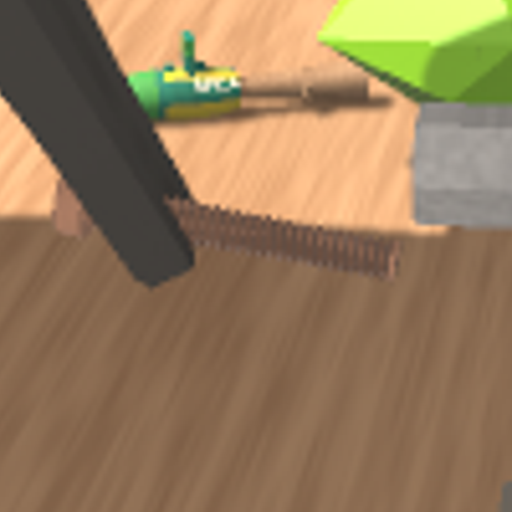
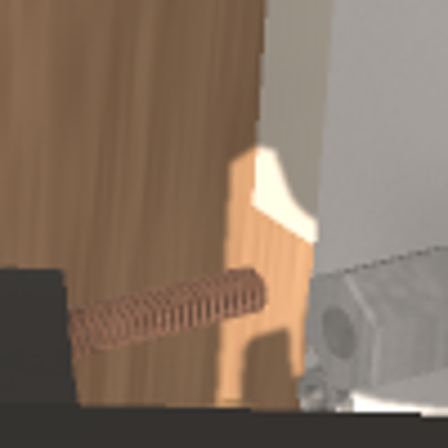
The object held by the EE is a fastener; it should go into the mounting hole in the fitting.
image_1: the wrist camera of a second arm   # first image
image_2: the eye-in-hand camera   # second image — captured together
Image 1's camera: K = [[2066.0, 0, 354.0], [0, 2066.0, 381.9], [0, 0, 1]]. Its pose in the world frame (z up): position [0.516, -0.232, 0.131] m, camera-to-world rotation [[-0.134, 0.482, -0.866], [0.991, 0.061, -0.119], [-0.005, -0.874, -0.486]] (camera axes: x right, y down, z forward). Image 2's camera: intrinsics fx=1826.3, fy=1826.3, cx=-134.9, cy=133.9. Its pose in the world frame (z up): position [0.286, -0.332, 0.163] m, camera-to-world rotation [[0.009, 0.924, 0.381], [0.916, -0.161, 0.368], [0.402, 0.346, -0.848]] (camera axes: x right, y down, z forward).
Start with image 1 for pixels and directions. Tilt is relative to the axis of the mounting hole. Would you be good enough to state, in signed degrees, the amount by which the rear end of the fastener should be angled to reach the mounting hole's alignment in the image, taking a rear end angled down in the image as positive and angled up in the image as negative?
+8°

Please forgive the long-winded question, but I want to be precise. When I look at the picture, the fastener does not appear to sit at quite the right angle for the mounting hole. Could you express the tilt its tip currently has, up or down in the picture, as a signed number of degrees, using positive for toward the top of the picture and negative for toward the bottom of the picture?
-8°

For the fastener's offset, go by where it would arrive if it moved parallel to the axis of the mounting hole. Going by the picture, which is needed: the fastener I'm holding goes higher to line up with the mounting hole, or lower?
higher

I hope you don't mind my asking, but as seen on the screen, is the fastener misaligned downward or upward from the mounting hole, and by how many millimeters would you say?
Downward, 8.5 mm

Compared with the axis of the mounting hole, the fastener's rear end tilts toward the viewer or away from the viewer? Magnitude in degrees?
1° away

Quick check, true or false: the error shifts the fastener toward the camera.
False
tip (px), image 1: (396, 261)
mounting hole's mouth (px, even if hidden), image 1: (416, 163)
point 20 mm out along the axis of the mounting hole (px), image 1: (184, 153)
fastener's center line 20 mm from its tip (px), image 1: (175, 219)
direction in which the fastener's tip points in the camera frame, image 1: [0.97, 0.19, -0.12]
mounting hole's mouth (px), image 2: (338, 332)
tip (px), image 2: (252, 289)
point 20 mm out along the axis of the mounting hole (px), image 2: (116, 390)
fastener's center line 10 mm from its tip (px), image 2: (156, 312)
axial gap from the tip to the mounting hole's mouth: 1.6 mm
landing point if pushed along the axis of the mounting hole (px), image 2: (268, 285)
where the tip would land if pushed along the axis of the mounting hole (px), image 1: (415, 262)

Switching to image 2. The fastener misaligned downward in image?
No

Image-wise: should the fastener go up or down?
Down

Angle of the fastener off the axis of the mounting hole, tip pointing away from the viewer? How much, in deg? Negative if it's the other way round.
+8

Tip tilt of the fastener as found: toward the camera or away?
As found, the tip is tilted 8° away from the camera.
